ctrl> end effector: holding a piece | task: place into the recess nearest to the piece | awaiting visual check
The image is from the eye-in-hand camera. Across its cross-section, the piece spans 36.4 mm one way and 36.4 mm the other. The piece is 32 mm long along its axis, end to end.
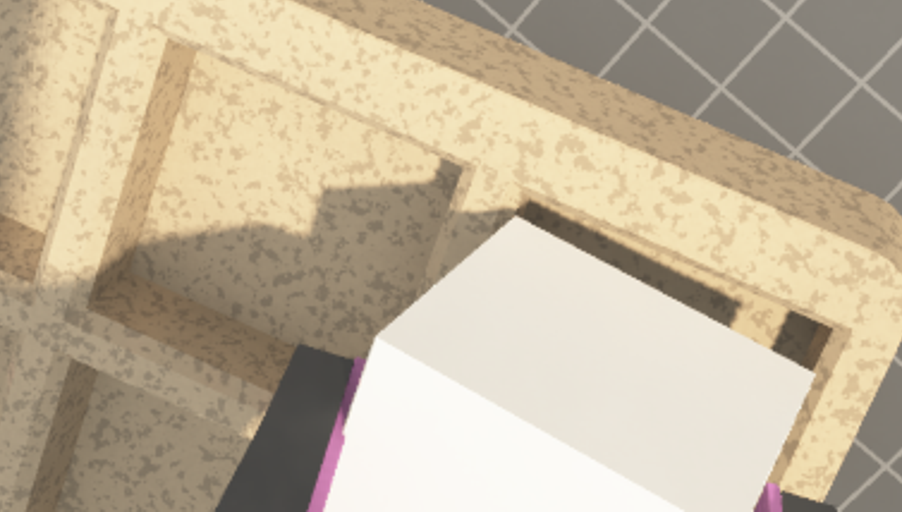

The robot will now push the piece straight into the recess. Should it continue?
No. Swing the piece's rear end 9° right, pivoting on its leading end. Then slide it straight in.
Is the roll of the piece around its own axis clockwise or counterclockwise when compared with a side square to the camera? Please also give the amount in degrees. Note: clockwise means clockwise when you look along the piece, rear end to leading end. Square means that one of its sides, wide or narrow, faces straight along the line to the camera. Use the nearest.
Counterclockwise, 11°
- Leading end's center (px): (606, 426)
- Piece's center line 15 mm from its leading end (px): (554, 498)
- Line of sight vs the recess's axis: 32°
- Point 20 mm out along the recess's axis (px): (577, 508)
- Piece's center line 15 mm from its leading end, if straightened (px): (577, 506)
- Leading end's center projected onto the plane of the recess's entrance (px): (614, 404)
